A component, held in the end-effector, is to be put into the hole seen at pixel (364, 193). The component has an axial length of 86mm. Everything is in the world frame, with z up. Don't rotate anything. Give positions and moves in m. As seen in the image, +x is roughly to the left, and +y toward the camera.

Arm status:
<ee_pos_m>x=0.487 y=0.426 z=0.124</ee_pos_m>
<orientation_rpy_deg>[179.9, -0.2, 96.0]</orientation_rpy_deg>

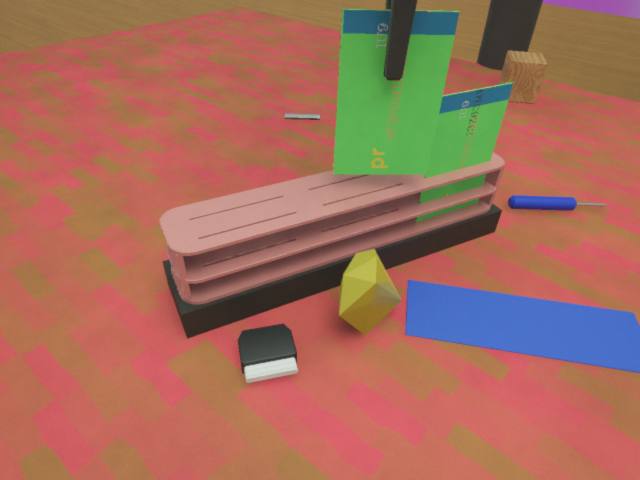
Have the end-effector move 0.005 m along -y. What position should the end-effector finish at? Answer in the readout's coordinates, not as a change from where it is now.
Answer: x=0.487 y=0.421 z=0.124
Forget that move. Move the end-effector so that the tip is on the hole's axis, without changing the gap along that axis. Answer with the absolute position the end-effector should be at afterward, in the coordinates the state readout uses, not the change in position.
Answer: x=0.495 y=0.430 z=0.124
